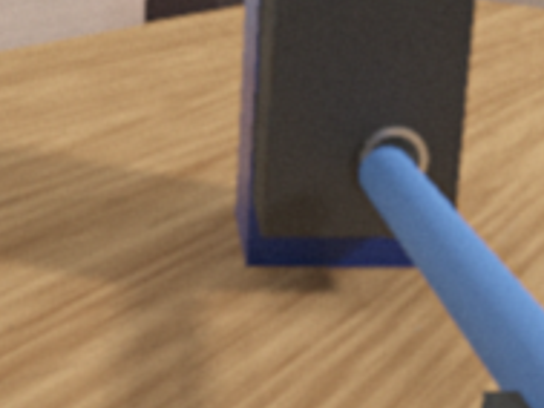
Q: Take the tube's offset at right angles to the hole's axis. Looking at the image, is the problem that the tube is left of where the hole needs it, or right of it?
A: It's left of it.
